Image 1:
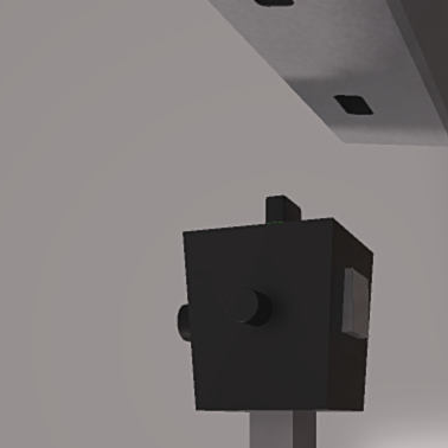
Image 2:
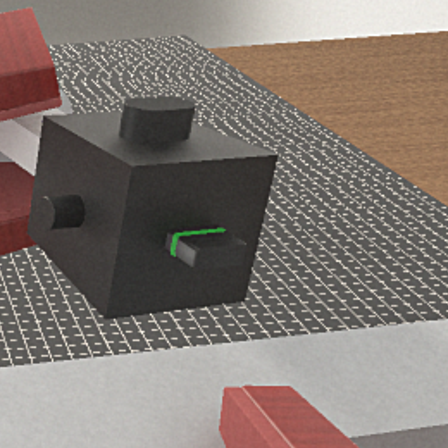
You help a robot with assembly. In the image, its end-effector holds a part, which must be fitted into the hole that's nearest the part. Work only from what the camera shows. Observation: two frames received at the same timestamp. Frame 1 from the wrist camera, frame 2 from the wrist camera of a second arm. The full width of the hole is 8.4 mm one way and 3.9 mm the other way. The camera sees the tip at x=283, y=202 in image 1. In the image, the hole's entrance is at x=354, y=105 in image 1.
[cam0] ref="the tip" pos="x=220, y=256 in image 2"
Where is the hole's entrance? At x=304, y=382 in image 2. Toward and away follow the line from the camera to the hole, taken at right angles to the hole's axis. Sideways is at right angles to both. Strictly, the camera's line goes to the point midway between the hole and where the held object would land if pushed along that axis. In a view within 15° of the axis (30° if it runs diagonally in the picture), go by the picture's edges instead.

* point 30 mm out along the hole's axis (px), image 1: x=328, y=316
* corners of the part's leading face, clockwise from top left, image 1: x=264, y=196, x=284, y=194, x=302, y=208, x=283, y=210
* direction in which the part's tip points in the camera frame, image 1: [0.00, -0.99, 0.11]
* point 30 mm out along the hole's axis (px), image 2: x=170, y=237
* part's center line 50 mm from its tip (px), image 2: x=20, y=124
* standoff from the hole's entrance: 15.0 mm
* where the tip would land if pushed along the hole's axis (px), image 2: x=295, y=334
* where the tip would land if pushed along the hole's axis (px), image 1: x=296, y=95

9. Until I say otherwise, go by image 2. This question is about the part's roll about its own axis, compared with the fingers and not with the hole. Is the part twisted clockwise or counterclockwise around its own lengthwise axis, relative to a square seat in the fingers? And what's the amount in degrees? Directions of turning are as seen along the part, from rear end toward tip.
counterclockwise, 20.8°

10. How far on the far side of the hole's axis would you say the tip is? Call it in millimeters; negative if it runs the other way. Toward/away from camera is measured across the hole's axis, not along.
-7.7

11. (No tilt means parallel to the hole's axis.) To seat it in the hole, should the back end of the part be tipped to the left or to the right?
right

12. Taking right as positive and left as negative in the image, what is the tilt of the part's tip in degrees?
9.3°

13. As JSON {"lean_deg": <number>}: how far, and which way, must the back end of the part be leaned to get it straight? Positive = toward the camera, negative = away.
{"lean_deg": 3.0}

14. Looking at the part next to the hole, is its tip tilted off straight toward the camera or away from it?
Its tip is tilted off toward the camera.

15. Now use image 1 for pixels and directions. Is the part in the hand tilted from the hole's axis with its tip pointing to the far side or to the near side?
far side
